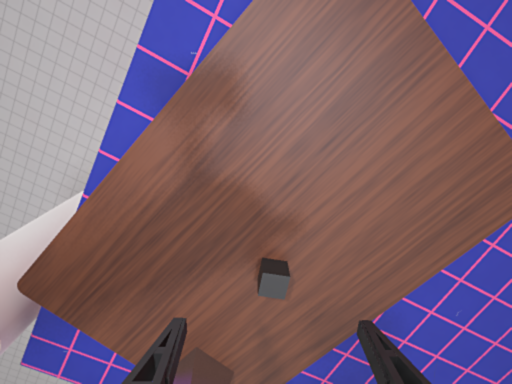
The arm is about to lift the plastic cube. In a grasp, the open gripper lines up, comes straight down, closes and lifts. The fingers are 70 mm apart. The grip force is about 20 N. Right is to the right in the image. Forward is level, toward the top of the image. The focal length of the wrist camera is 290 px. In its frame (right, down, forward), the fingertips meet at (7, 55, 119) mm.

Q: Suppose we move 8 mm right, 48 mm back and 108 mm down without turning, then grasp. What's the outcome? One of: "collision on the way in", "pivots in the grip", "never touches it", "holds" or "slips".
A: holds
